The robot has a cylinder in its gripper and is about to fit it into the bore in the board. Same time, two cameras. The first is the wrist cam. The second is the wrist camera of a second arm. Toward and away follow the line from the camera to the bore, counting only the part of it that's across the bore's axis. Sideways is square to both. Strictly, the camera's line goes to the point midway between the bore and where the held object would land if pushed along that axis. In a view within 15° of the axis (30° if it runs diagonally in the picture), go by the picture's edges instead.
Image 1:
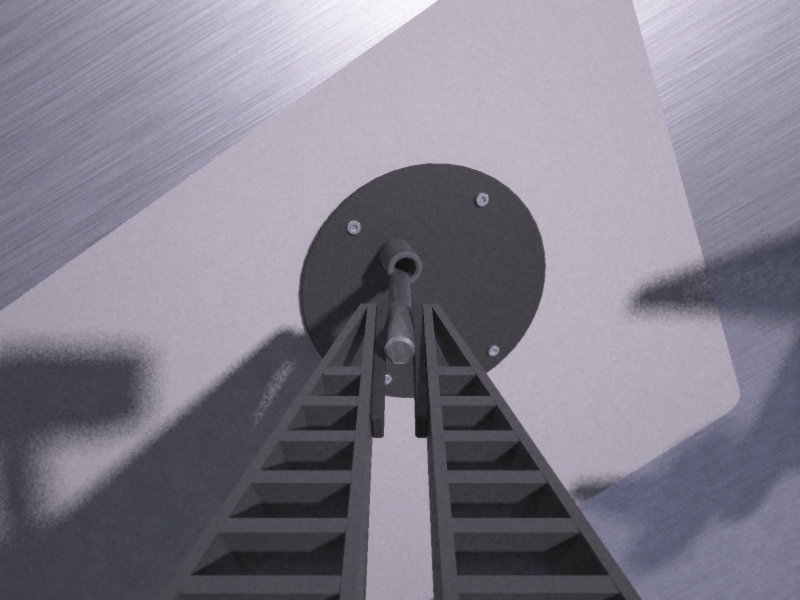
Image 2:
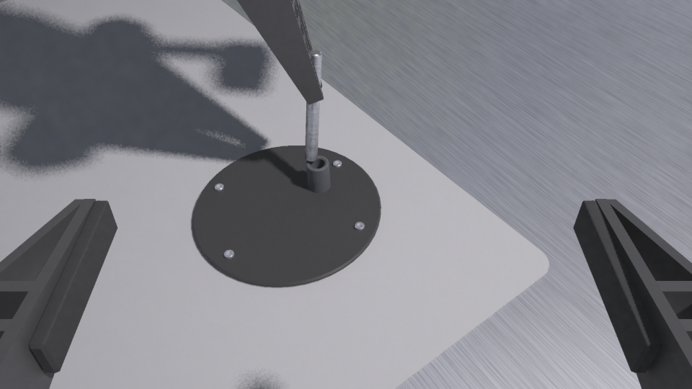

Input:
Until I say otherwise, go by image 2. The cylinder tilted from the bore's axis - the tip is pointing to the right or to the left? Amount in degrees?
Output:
Left, 7°
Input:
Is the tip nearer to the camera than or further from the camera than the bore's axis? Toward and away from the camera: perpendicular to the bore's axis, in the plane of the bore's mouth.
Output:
Further
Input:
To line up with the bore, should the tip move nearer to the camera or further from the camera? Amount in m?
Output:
Nearer, 0.0020 m
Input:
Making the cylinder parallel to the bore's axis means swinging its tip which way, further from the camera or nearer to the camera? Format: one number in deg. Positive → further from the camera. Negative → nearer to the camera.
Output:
12
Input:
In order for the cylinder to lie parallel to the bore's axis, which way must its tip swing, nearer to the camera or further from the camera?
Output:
Further
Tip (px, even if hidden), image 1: (399, 279)
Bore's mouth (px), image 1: (405, 269)
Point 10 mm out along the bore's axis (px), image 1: (413, 282)
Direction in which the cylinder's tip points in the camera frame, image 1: [0.00, -0.31, 0.95]
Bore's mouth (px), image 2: (317, 162)
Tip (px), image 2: (311, 159)
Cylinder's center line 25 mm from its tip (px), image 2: (312, 110)
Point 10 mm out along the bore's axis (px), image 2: (315, 146)
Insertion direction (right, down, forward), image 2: [0.03, 0.69, 0.72]
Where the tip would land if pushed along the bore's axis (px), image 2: (311, 160)
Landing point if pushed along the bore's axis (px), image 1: (399, 278)
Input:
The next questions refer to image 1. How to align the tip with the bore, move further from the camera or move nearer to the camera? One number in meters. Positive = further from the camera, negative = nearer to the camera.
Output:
-0.0014
